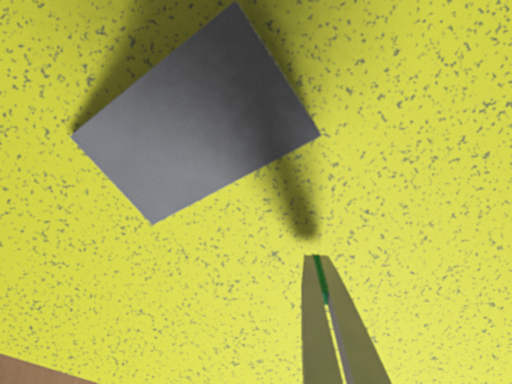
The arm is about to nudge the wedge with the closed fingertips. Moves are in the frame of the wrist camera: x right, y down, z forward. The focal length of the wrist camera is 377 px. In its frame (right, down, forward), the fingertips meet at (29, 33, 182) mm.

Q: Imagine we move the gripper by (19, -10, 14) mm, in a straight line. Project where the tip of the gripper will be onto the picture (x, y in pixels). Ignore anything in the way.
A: (348, 235)

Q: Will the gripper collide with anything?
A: Yes

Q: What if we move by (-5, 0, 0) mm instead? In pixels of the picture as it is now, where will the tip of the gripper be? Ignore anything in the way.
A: (304, 259)

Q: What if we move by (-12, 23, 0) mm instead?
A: (289, 307)
